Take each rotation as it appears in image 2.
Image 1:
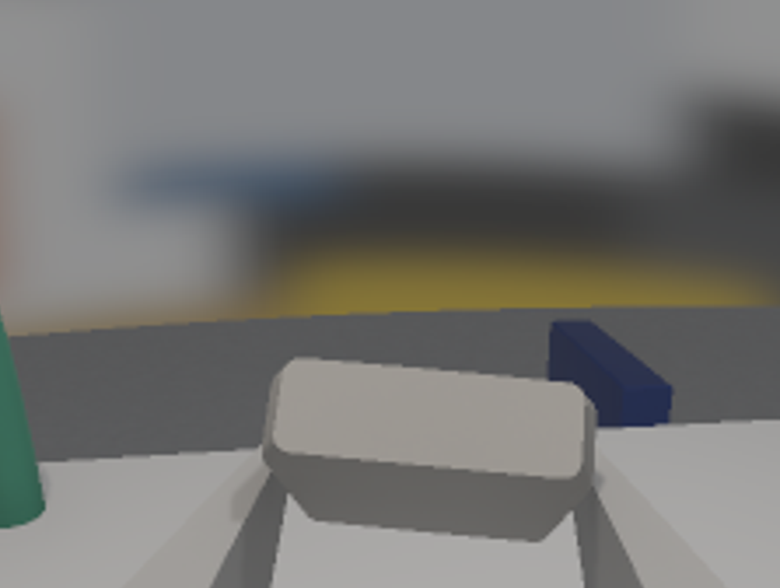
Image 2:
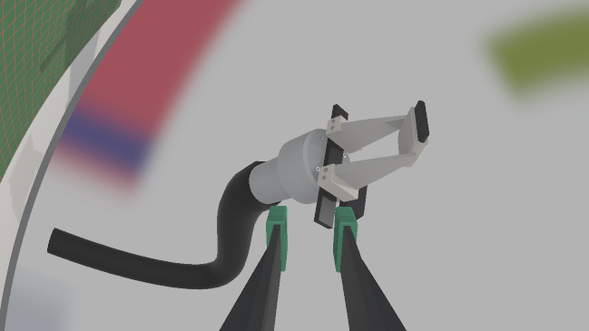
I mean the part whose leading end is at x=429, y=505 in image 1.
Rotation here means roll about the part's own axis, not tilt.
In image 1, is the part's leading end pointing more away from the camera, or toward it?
away

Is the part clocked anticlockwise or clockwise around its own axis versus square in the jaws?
anticlockwise
